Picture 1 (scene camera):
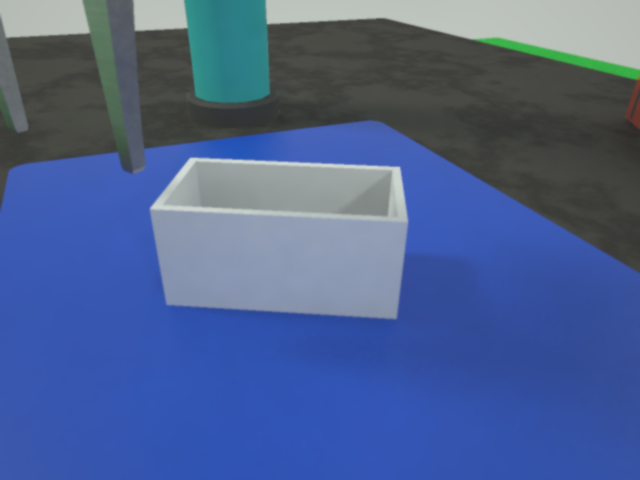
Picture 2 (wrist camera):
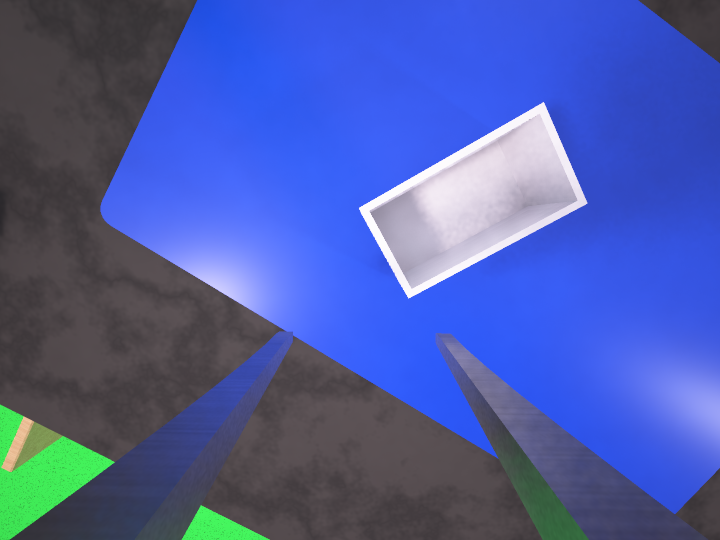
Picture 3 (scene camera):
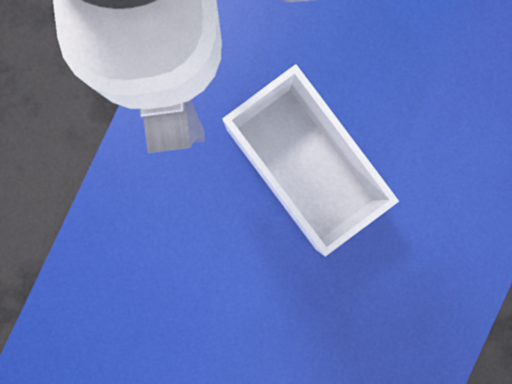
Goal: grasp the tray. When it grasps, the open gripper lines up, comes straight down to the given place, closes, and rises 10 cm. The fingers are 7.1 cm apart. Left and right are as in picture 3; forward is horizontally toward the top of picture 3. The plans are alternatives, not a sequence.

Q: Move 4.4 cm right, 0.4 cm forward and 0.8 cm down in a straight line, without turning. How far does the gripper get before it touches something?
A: All the way

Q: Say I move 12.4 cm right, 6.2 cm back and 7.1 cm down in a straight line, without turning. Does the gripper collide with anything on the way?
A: Yes

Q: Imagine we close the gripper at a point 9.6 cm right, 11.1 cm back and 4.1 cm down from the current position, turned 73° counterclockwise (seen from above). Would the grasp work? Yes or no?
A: No

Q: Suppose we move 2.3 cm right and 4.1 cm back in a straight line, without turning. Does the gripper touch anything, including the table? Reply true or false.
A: false

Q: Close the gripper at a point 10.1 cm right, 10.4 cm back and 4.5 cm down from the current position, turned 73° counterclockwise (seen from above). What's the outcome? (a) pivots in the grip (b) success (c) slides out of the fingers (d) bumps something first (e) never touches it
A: c

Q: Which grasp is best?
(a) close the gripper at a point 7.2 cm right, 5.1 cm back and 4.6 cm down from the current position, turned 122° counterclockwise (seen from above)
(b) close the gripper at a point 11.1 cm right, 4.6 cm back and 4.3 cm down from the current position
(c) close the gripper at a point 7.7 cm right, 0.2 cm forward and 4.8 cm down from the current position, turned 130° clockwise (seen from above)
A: (a)

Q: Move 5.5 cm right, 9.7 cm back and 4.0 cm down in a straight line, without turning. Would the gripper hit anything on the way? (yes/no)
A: yes

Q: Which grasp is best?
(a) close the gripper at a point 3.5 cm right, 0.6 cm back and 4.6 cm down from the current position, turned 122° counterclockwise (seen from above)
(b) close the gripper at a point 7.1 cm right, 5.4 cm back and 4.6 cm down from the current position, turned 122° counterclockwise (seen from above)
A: (b)

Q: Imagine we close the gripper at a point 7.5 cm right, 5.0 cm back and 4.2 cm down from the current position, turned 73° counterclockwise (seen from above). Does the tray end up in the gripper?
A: No.

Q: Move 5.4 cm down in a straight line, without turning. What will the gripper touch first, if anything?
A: Nothing
